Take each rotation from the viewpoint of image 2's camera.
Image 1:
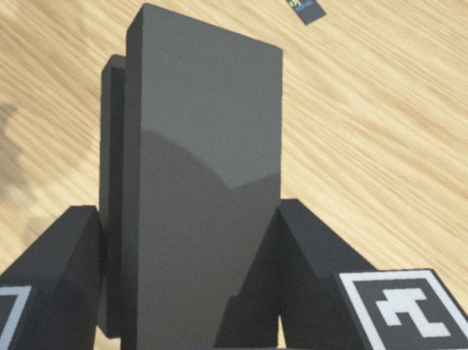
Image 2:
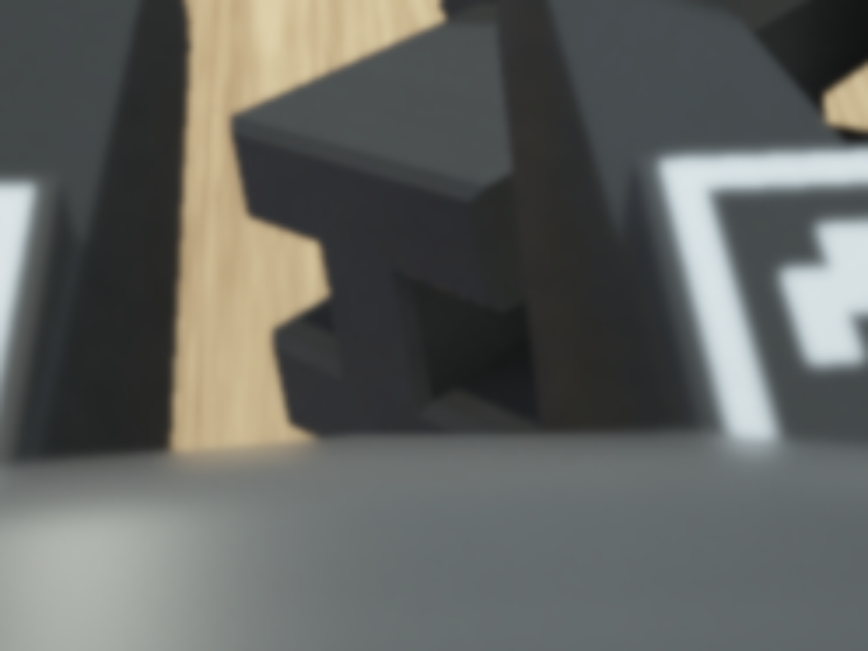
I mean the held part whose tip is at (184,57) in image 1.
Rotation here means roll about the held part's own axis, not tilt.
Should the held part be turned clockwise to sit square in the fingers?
yes
